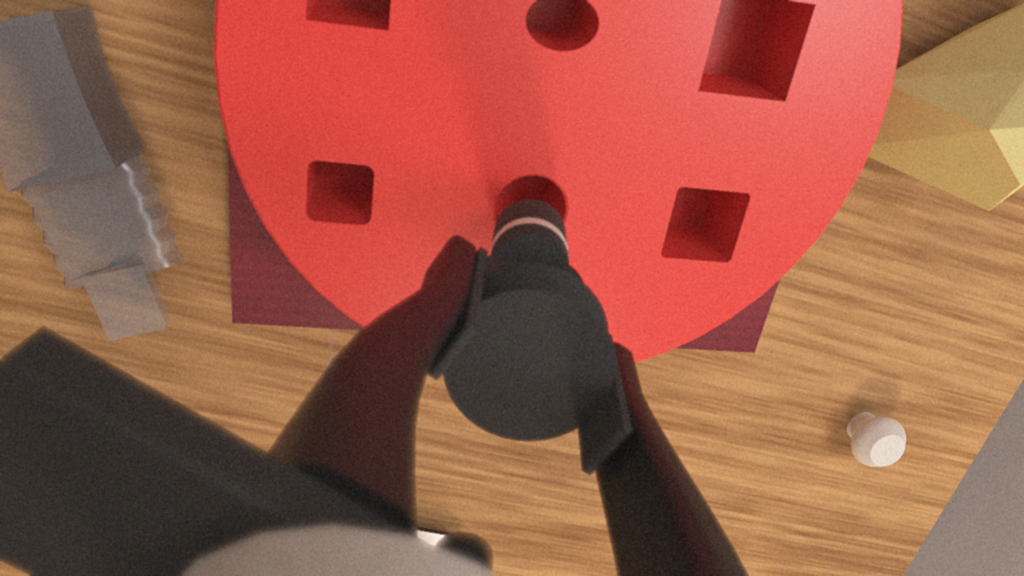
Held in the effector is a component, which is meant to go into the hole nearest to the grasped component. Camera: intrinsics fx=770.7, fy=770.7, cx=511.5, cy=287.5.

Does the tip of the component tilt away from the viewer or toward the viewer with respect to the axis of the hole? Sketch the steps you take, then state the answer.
If it were straight, the component would be seen about 26° from end-on
It's seen about 19° from end-on
Its rear end leans 26 - 19 = 7° toward the viewer, so its tip points away from the viewer
=> away
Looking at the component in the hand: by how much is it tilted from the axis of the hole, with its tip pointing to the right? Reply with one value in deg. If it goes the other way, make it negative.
+6
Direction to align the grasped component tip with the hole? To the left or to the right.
right
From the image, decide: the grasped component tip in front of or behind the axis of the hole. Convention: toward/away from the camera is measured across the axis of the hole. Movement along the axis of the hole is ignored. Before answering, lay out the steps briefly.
Tip at [529, 232], hole at [530, 210]
Gap along the axis ≈ 9.5 mm
Pushed straight in, it lands at [524, 218]
Its miss has a component of 5.3 px away from the viewer
Scale that way ≈ 3.31 px/mm
Offset = 5.3 / 3.31 = 1.6 mm
=> behind
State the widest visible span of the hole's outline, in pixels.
72 px
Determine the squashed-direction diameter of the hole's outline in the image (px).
66 px
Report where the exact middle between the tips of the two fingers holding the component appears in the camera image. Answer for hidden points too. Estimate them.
[531, 311]
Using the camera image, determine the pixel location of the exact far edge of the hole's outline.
[541, 240]
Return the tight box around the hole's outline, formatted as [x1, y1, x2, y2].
[494, 176, 566, 243]
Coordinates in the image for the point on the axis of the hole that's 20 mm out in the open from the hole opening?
[542, 241]
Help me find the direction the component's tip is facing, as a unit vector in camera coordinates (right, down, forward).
[0.02, -0.40, 0.92]
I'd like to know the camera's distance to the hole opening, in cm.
21.3 cm
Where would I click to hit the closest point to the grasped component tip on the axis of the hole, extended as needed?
[536, 224]
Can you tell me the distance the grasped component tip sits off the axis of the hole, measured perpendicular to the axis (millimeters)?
2.8 mm
